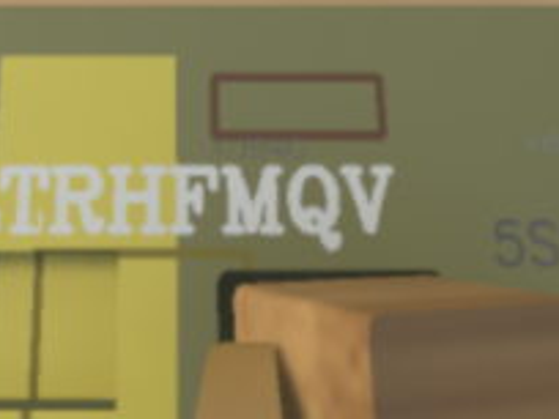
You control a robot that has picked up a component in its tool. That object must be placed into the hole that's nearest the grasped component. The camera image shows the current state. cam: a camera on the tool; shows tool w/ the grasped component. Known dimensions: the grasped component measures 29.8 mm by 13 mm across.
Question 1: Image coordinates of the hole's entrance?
x=333, y=328
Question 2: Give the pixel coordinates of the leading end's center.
x=343, y=338
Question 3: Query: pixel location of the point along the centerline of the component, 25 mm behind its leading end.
x=473, y=373
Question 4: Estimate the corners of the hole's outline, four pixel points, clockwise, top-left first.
x=216, y=269, x=444, y=269, x=455, y=389, x=218, y=389
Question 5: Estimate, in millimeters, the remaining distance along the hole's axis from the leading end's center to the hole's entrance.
Unclear when looking along the axis: about 0 to 13 mm. A look from the side would settle it.
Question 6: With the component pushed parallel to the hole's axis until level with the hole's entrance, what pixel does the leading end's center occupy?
x=334, y=328
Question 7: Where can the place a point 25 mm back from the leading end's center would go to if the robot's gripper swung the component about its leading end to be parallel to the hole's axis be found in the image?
x=383, y=383
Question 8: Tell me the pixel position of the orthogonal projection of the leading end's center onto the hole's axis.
x=342, y=338
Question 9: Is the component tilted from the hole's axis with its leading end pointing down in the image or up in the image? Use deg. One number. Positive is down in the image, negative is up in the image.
1
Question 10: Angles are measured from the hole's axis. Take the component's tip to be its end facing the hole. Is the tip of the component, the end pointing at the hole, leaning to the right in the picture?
No
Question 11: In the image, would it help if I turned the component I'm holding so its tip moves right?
Yes
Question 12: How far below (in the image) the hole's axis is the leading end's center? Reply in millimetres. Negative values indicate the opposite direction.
0.0
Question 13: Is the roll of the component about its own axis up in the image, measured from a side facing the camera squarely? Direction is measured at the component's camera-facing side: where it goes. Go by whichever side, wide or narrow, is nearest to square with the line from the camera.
No
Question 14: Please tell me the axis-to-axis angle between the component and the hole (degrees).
23°
